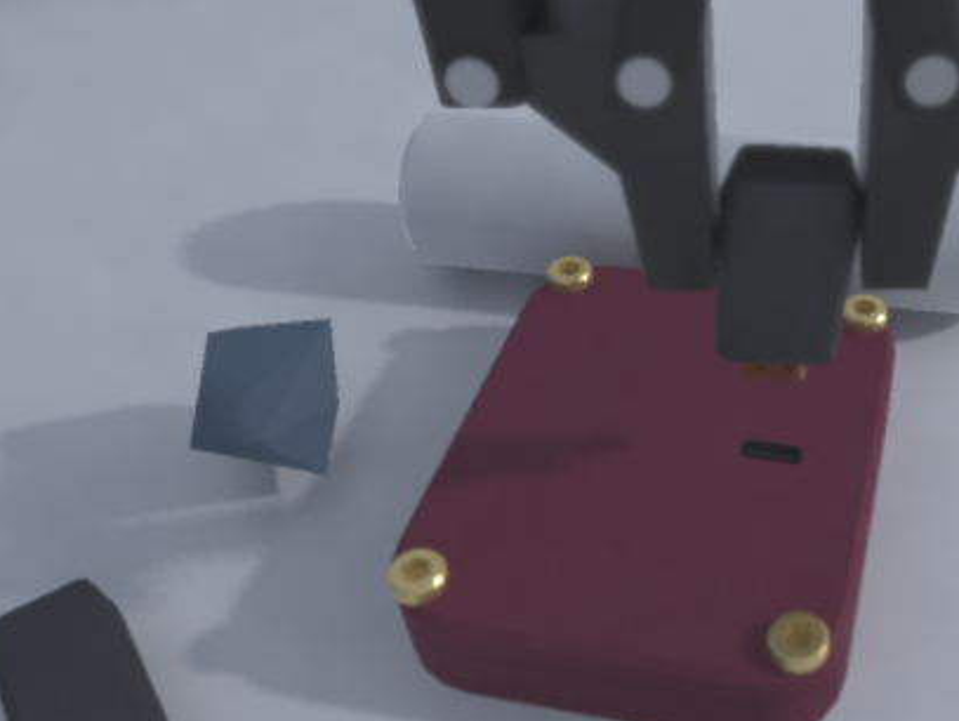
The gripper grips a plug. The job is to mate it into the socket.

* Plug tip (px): (772, 372)
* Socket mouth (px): (770, 451)
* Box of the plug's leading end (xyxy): [740, 362, 804, 381]
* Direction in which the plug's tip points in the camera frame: [-0.05, 0.54, 0.84]
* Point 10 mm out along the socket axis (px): (771, 398)
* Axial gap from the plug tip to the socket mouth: 13.3 mm
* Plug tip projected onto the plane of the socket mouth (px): (771, 443)
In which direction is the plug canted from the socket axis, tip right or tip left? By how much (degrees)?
2.7 deg left
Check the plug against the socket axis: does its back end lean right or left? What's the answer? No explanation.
Right
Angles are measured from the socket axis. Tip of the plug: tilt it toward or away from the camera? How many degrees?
Toward, 15.5°
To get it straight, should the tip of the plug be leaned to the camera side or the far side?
Lean it 15.5° to the camera side.
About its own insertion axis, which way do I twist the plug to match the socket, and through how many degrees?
Clockwise, through 10.2 degrees.
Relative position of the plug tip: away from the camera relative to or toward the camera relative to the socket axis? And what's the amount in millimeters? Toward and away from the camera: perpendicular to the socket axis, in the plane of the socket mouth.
1.5 mm away
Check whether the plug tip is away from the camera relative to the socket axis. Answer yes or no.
Yes
